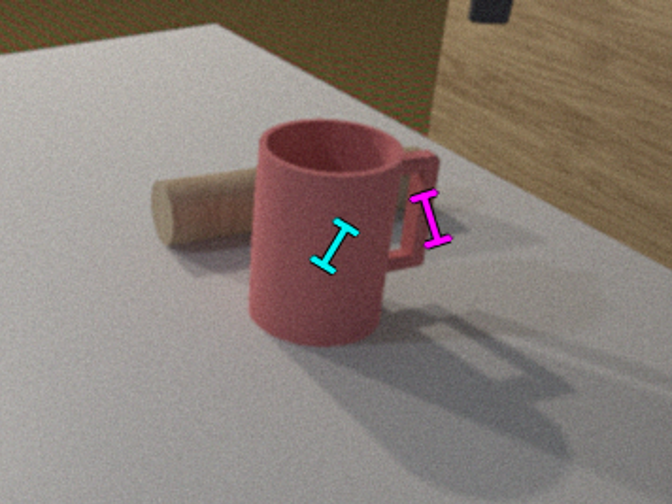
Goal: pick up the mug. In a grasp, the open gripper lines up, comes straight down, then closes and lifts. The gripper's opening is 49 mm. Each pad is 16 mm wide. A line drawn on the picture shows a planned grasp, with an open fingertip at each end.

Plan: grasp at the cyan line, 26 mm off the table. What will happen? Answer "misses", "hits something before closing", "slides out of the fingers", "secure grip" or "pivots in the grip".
secure grip
